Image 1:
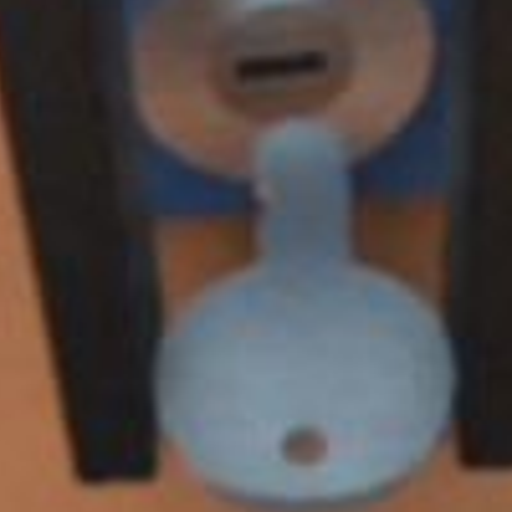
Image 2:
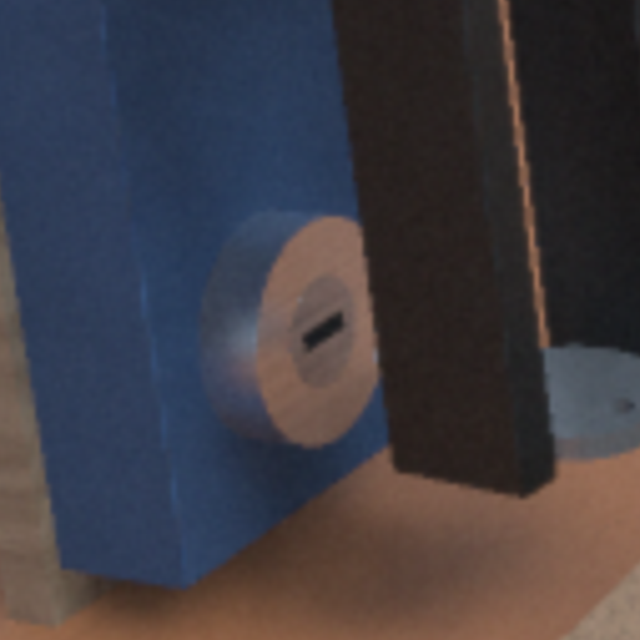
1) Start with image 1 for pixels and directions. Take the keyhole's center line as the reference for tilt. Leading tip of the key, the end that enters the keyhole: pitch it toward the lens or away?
Away
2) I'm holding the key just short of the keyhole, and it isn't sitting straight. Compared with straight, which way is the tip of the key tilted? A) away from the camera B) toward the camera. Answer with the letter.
B
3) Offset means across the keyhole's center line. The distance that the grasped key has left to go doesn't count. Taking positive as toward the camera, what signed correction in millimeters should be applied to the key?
+1 mm
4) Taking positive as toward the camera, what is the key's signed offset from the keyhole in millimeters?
-1 mm
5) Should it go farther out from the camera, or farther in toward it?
Farther in toward the camera, 1 mm.
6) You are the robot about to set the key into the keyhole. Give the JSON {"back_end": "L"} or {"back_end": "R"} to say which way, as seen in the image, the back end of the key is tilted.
{"back_end": "L"}
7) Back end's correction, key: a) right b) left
a
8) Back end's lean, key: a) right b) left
b
